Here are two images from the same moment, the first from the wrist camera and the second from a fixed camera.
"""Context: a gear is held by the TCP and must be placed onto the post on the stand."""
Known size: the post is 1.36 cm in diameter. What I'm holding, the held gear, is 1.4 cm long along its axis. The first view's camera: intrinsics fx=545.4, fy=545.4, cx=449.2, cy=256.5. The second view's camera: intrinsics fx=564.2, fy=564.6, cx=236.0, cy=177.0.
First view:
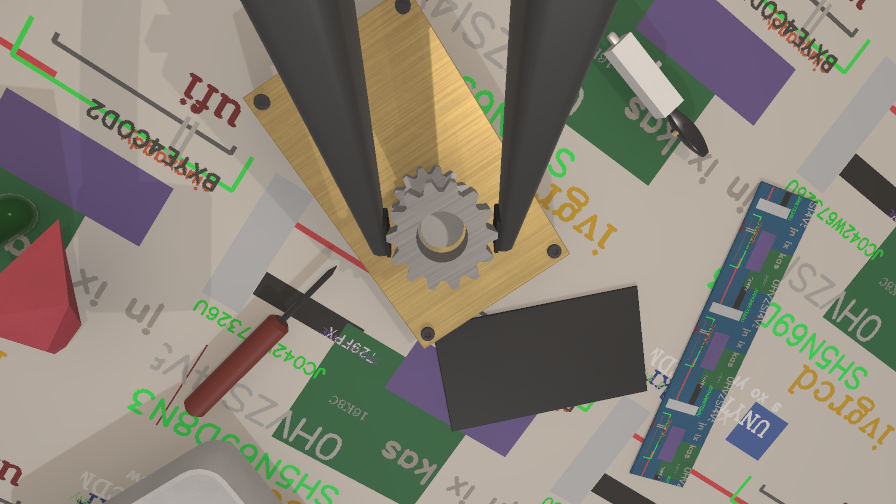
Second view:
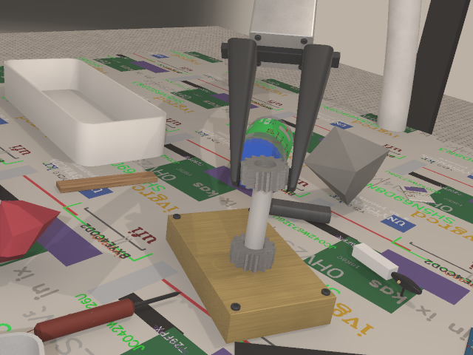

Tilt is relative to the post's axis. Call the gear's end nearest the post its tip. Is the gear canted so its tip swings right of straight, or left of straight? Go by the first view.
Right
